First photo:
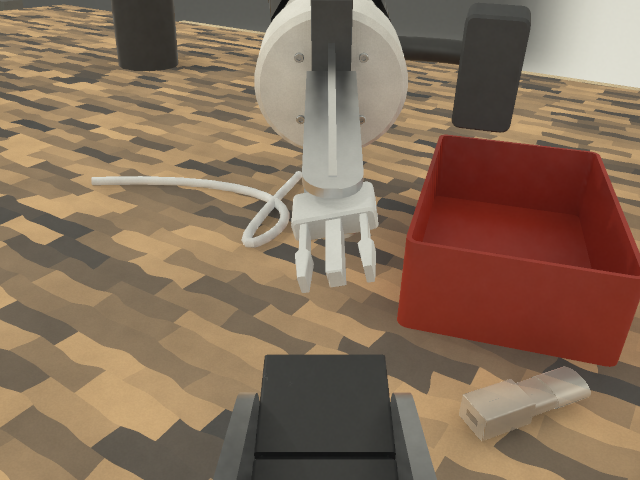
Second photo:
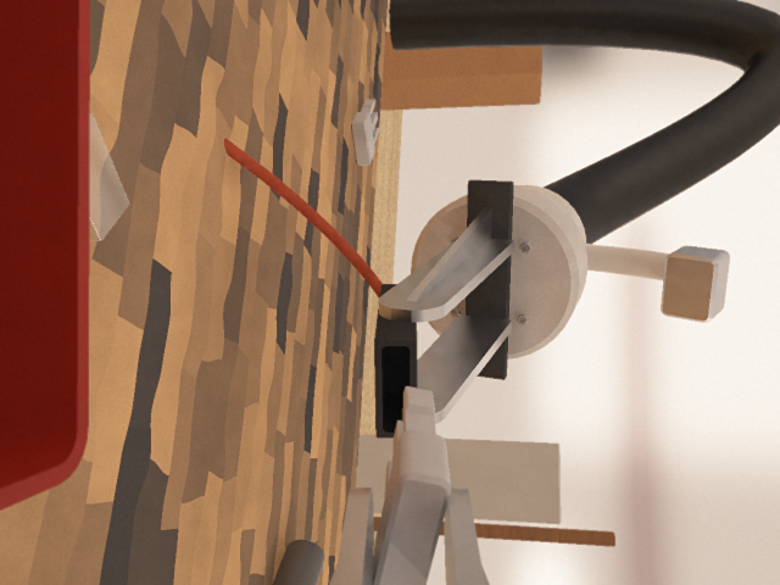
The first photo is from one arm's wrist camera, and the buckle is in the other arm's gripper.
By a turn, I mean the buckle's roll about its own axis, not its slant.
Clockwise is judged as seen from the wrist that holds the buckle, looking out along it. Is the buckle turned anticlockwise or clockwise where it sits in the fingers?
Clockwise
